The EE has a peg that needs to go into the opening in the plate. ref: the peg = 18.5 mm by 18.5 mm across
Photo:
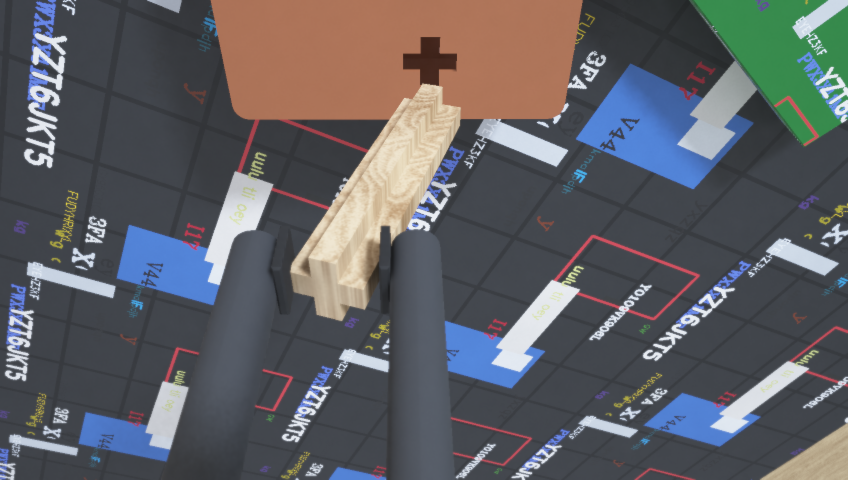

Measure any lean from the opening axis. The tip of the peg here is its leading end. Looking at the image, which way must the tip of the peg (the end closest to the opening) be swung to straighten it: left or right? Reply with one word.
left
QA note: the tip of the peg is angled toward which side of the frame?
Right
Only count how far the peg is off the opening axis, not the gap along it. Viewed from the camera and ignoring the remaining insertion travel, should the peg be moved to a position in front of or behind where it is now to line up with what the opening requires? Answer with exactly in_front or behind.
in_front
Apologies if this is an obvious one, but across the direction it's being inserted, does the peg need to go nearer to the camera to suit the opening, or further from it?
nearer
